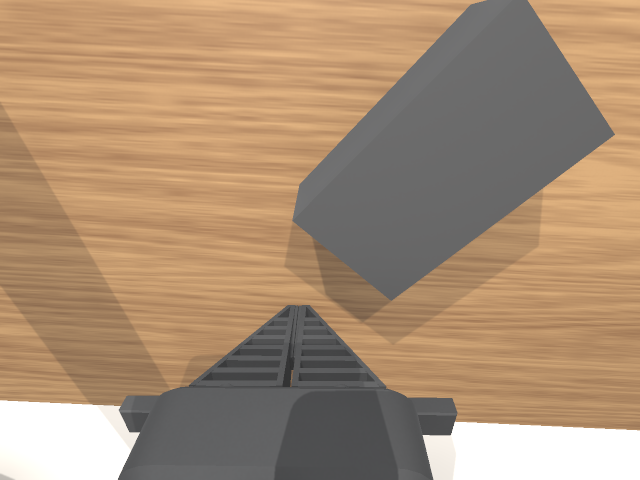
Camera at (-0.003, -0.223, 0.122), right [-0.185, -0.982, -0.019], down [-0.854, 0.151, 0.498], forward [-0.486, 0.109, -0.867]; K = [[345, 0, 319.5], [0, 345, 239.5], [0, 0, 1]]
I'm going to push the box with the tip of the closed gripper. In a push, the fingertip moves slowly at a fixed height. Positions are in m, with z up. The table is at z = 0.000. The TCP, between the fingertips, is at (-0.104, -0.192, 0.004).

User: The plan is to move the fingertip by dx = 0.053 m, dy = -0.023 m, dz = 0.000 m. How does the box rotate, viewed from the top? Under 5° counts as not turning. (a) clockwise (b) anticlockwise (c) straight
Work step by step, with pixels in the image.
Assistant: The push goes from (299, 311) to (330, 194).
In the image, it goes mostly up.
The center of mass is at (427, 164). Projected to the push's height, it's at (420, 154).
The push's line passes left of the center of mass.
Pushing up, left of the center of mass, turns it clockwise.
Answer: a

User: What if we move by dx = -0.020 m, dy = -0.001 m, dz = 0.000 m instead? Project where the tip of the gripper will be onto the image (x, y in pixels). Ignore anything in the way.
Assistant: (309, 343)
